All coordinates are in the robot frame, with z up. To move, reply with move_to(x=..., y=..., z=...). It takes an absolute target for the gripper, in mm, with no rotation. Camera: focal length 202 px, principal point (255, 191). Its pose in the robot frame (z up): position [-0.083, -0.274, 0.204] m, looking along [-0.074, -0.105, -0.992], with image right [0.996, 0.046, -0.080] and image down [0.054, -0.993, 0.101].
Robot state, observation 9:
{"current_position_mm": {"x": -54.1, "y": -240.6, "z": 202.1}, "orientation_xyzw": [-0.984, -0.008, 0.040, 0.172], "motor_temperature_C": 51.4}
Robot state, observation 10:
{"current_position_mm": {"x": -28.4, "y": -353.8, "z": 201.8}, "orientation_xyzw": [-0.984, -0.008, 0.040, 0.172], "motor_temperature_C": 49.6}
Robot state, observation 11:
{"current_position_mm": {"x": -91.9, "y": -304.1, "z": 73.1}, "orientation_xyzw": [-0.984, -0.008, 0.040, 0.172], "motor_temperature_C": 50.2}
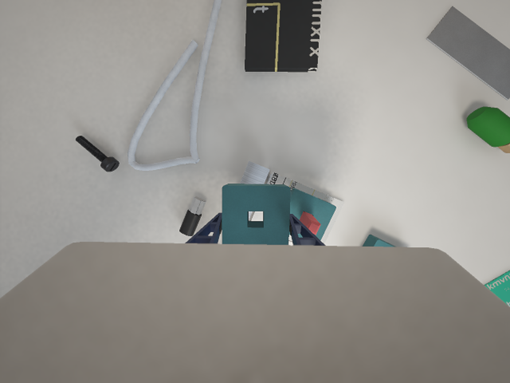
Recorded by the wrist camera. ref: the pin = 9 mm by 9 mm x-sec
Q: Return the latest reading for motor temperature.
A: 50.2 C
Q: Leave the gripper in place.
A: move_to(x=-91.9, y=-304.1, z=73.1)
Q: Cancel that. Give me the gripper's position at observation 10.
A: {"x": -28.4, "y": -353.8, "z": 201.8}
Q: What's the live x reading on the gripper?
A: -91.9 mm
